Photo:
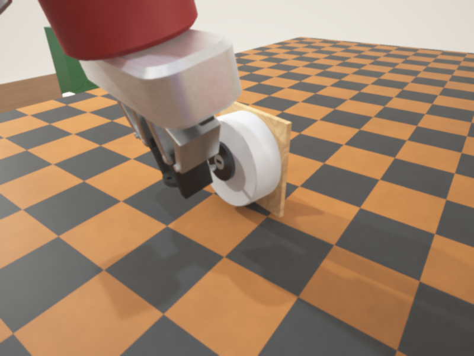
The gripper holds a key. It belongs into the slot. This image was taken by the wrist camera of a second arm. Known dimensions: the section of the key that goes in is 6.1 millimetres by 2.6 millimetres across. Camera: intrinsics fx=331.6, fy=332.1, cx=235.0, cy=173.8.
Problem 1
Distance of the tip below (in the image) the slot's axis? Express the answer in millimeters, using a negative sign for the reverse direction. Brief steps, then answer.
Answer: Tip at (215, 166), slot at (219, 161)
Gap along the axis ≈ 3.6 mm
Pushed straight in, it lands at (219, 164)
Its miss has a component of 2.8 px toward the bottom of the picture
Scale that way ≈ 1.29 px/mm
Offset = 2.8 / 1.29 = 2.2 mm
Answer: 2.2
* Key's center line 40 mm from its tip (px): (168, 180)
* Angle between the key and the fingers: 74°
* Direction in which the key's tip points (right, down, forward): [0.80, -0.27, 0.53]
